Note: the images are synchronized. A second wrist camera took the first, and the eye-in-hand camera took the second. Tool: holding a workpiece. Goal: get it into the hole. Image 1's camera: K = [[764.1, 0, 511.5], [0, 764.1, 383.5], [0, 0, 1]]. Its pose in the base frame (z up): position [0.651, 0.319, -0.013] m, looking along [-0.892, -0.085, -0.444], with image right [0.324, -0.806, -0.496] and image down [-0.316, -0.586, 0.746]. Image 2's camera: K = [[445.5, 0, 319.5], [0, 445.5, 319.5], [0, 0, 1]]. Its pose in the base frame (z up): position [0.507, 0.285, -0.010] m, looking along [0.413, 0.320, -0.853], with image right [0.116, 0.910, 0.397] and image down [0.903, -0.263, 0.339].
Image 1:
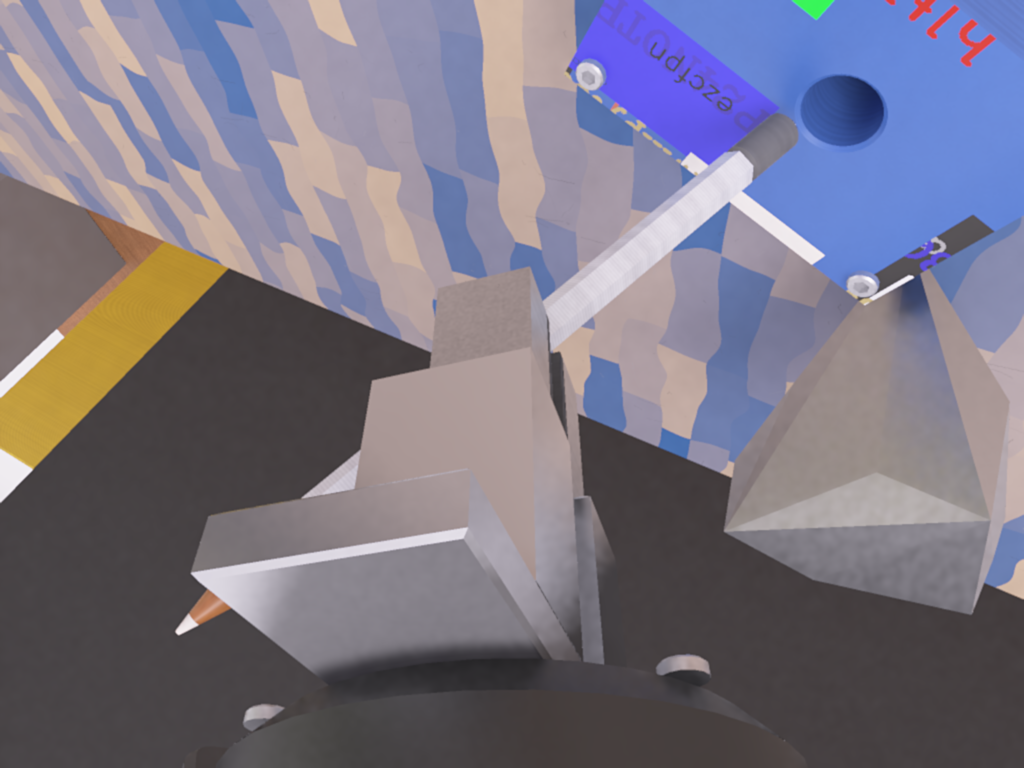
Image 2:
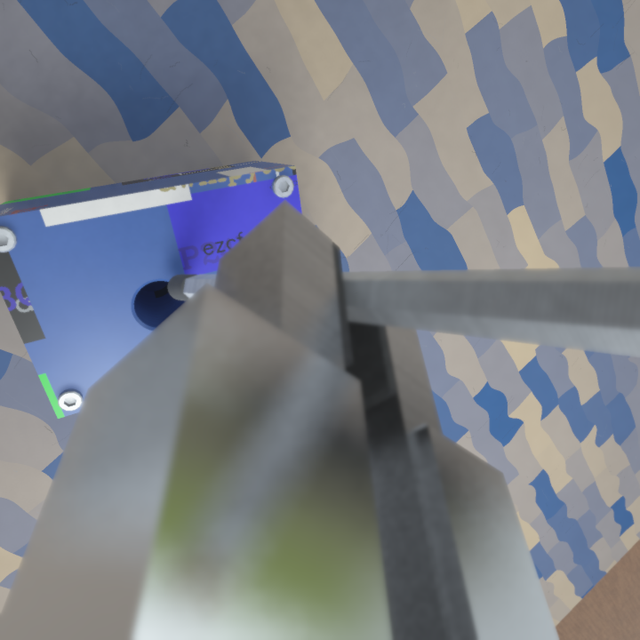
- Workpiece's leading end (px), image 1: [785, 128]
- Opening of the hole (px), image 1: [839, 114]
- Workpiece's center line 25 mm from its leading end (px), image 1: [701, 198]
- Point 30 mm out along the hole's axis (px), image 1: [788, 213]
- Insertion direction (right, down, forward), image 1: [0.50, -0.75, 0.44]
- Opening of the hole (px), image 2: [161, 305]
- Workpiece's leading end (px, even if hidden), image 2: [179, 287]
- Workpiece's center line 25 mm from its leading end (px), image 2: [211, 288]
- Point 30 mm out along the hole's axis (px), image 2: [171, 341]
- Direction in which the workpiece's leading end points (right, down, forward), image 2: [-0.58, -0.08, 0.81]
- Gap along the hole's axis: 5.0 mm
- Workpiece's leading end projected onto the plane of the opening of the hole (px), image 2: [177, 282]
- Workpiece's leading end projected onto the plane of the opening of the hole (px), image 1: [793, 113]
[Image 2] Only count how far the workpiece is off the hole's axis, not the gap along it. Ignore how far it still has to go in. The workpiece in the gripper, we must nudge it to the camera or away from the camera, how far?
Away from the camera, 5.5 mm.
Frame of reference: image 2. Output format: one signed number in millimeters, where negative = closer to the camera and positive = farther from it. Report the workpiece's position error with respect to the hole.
-5.5
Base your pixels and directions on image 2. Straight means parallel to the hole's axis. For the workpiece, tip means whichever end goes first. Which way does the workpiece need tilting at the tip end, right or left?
Right
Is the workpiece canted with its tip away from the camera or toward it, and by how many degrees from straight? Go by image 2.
Tip away from the camera, 11°
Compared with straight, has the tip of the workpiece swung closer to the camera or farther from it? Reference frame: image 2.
farther
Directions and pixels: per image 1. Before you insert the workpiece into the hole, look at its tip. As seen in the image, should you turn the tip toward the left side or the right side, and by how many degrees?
The left side, 17 degrees
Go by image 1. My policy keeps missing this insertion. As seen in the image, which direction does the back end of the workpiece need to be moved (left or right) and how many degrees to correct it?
Right, 17 degrees
